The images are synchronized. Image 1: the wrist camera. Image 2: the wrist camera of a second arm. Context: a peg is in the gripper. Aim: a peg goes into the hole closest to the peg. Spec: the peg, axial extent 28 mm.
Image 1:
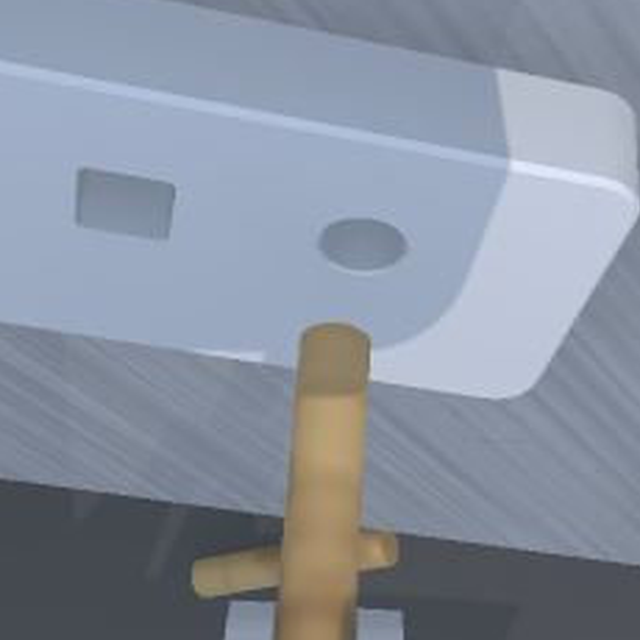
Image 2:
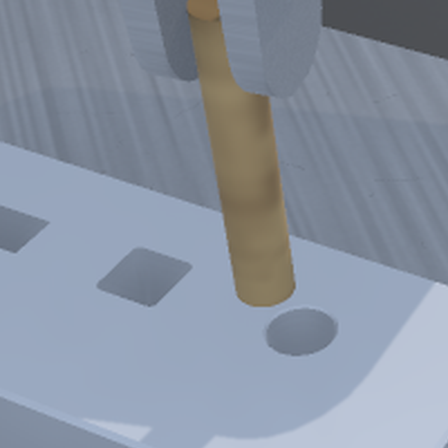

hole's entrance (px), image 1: (362, 247)
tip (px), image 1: (335, 342)
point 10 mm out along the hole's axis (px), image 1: (355, 362)
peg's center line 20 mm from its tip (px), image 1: (317, 596)
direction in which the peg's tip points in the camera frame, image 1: [0.03, -0.88, 0.47]
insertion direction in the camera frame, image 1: [0.03, -0.88, 0.47]
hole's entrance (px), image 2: (300, 329)
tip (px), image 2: (265, 287)
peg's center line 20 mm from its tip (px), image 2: (235, 95)
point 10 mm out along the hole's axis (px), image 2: (289, 244)
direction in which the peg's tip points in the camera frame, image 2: [0.00, 0.74, 0.67]
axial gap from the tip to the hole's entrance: 6.8 mm
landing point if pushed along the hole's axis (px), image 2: (274, 344)
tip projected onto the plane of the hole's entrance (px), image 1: (340, 266)
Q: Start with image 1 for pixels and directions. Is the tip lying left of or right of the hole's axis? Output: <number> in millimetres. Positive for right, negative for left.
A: -1.5
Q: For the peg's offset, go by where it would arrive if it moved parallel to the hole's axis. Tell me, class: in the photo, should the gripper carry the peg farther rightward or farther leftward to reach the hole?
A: It should carry it farther rightward.
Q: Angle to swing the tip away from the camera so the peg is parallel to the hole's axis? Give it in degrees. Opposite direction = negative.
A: 0
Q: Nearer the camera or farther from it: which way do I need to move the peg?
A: Nearer the camera.
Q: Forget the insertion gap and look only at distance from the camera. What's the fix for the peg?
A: Move it toward the camera.
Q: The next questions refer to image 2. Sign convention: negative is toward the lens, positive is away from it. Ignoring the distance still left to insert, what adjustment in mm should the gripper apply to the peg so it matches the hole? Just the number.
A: 1.5
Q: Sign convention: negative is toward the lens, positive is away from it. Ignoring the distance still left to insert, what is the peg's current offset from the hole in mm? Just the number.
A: -1.5
